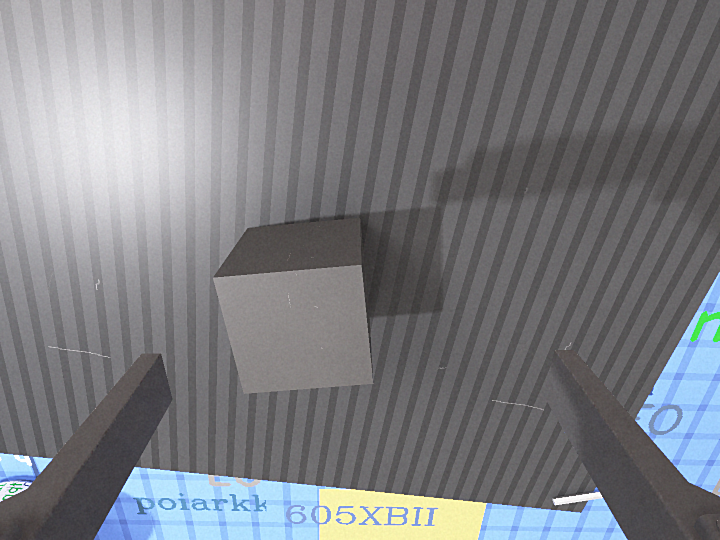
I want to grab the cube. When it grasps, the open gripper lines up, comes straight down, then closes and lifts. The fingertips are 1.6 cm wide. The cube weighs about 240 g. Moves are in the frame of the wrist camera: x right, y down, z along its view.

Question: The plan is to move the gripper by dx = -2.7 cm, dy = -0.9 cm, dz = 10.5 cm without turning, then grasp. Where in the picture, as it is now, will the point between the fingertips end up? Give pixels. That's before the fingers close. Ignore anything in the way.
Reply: [306, 307]

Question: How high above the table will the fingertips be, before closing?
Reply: 3.9 cm

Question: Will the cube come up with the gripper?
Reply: Yes
